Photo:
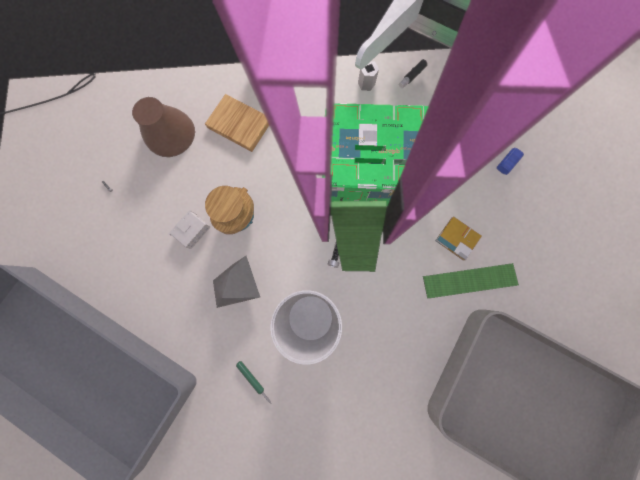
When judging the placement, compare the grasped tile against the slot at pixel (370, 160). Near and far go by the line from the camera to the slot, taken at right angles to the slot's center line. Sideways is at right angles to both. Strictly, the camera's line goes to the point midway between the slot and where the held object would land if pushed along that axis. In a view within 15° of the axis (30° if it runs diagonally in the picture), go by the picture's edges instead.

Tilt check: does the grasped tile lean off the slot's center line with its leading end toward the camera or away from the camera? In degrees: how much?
Toward, 8 degrees
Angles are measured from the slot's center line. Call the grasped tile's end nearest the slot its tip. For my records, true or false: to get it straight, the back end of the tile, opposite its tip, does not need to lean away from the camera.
True
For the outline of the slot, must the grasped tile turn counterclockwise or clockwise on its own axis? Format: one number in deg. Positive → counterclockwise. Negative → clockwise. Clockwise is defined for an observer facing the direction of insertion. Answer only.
0
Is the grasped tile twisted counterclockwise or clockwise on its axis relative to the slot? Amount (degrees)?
0 degrees
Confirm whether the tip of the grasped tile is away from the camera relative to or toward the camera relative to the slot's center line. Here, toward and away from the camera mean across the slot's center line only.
Toward
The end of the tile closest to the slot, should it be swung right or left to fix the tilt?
It should be swung left.
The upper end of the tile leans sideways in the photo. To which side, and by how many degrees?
Left, 12°
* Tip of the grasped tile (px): (358, 269)
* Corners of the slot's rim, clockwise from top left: (354, 157), (385, 158), (385, 164), (354, 163)
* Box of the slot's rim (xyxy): [354, 157, 385, 164]
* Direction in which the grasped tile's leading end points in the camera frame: [0.13, 0.38, 0.92]
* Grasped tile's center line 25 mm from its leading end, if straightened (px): (363, 267)
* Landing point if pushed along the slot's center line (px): (356, 271)
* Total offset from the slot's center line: 94 mm
